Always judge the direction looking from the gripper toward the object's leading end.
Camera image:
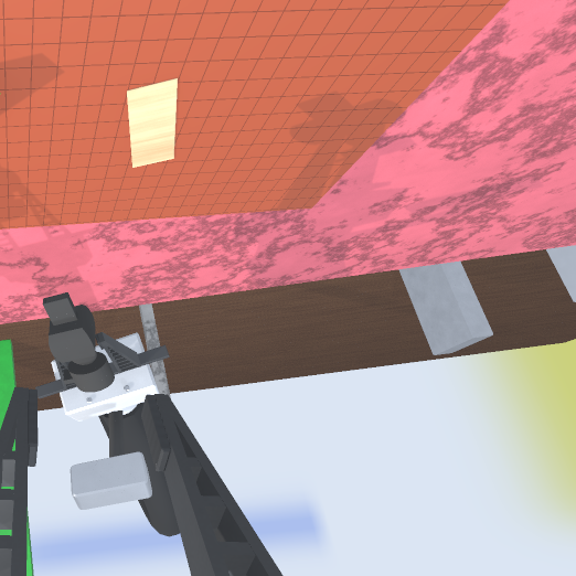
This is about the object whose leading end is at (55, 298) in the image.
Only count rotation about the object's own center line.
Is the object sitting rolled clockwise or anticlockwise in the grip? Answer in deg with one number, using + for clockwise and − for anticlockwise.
-9
